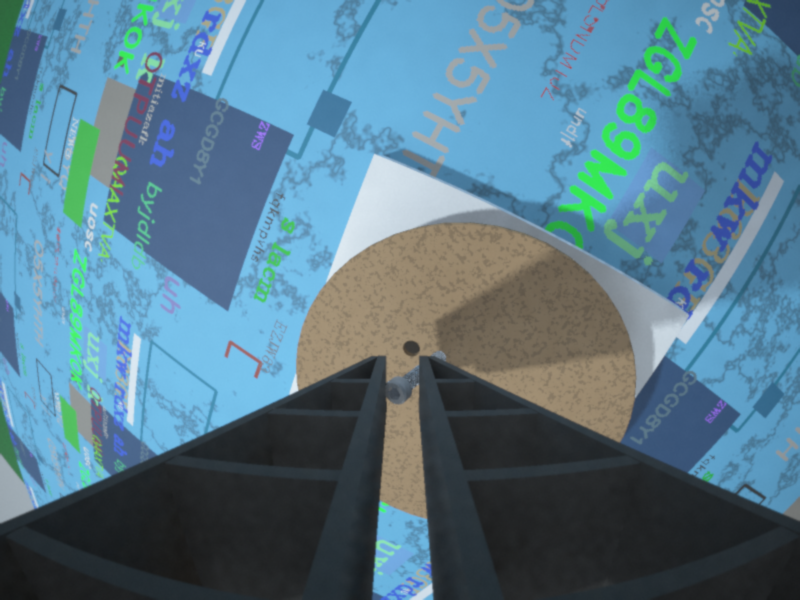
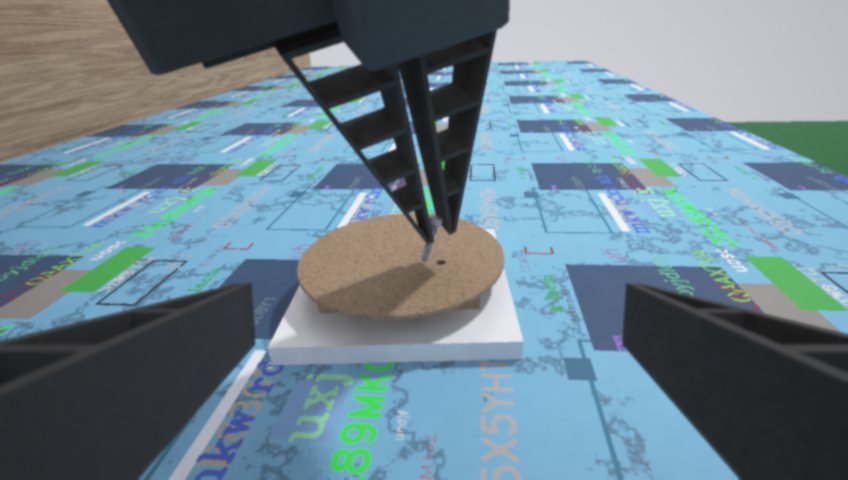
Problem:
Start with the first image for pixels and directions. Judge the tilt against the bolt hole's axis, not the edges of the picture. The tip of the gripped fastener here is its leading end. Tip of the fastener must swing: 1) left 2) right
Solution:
1
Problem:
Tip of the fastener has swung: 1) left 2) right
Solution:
2
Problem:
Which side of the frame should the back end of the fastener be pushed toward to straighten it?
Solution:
Right
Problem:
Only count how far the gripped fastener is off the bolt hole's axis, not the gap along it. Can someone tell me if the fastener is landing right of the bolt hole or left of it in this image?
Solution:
It's landing right of it.
